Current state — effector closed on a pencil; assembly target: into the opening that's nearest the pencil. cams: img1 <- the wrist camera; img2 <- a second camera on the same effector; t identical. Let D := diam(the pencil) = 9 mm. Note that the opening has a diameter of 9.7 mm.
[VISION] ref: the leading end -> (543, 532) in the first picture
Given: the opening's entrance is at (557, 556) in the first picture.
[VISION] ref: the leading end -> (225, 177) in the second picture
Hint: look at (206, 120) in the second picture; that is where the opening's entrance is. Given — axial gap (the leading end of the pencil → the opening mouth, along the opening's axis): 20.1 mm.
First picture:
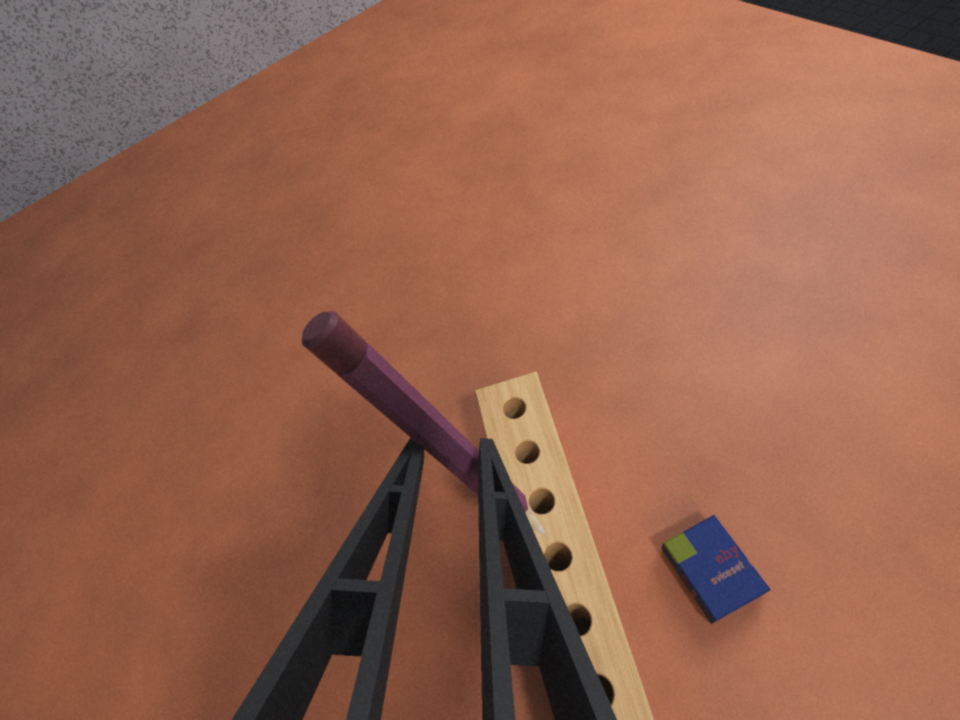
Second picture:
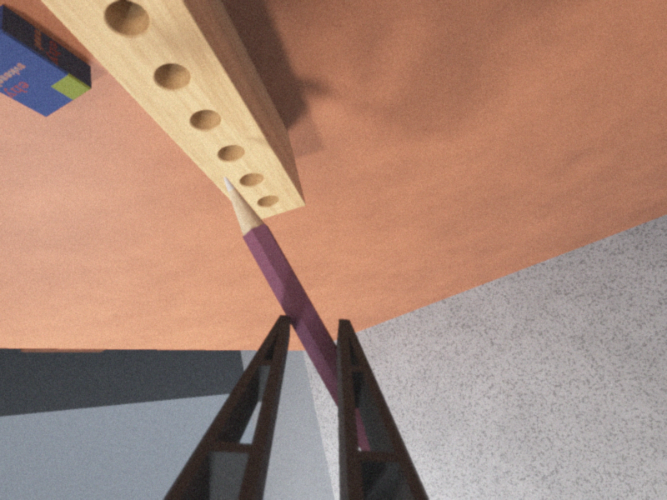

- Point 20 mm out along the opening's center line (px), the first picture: (551, 543)
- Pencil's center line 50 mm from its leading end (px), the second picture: (303, 316)
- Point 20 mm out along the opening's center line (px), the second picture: (214, 172)
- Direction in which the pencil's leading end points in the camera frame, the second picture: [-0.50, -0.85, 0.18]
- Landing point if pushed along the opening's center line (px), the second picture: (216, 126)
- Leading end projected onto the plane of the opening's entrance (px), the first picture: (550, 546)
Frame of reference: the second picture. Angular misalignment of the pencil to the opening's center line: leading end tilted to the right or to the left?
Left
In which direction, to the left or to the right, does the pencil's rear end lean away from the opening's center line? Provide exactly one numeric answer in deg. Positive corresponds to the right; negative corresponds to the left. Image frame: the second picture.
18
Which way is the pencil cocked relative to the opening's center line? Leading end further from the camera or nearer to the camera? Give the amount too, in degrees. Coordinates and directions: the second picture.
Nearer, 7°
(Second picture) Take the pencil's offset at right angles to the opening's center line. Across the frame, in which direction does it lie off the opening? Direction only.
right
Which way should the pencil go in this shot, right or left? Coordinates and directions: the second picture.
It should go left.
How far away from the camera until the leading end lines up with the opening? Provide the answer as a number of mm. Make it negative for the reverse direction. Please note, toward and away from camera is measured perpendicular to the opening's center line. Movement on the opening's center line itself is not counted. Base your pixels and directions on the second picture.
-3.2
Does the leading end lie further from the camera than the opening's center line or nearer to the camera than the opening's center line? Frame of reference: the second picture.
Further
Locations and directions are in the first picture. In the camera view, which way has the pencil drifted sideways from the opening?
To the left
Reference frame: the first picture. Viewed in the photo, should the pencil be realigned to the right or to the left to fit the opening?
Right
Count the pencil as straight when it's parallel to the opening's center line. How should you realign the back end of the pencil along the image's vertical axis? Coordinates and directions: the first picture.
Tilt it down
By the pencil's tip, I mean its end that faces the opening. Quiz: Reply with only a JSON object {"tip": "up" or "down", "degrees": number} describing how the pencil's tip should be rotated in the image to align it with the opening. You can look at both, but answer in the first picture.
{"tip": "up", "degrees": 9}
